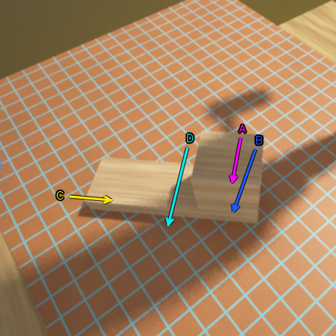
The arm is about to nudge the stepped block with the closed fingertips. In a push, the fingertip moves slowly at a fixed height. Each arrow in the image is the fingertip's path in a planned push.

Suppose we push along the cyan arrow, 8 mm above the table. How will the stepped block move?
It slides, and turns counterclockwise by about 50° (seen from above).
